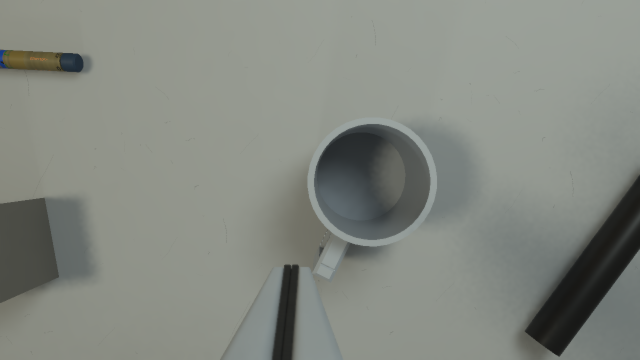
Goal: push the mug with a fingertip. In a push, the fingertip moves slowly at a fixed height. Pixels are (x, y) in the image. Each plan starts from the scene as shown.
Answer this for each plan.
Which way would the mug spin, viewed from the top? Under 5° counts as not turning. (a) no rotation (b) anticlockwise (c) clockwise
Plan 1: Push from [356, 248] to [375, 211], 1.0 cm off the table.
b
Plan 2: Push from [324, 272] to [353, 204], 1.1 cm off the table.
a
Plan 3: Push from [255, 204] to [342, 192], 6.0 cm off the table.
a
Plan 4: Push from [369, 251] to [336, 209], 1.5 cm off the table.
c
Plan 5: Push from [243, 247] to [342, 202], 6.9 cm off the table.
a
